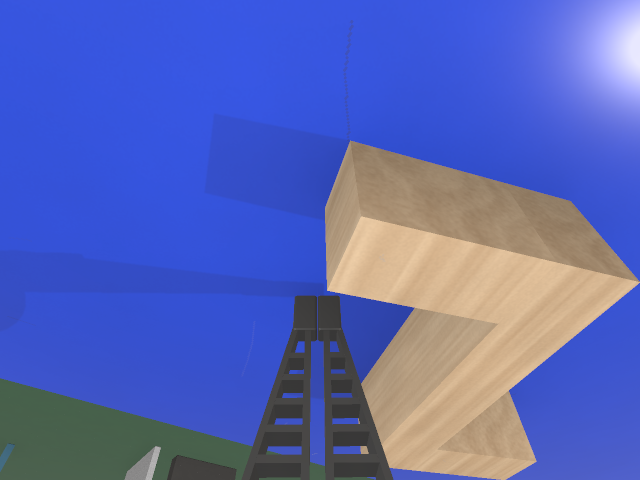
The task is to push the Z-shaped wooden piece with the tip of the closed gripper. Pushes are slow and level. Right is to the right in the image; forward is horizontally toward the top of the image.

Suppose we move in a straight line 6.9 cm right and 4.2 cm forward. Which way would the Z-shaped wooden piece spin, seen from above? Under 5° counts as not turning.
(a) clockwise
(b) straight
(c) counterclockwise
a
